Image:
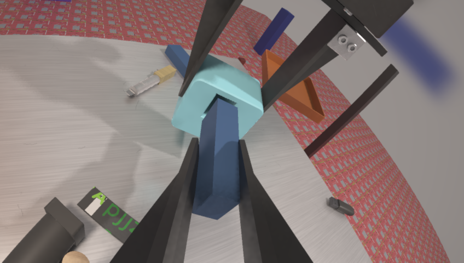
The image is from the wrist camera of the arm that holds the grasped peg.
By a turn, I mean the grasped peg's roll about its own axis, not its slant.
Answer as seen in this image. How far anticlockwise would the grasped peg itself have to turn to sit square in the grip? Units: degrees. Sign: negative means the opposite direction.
28
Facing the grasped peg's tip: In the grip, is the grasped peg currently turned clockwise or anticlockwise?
anticlockwise
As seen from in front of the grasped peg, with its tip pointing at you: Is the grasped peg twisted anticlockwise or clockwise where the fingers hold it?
anticlockwise
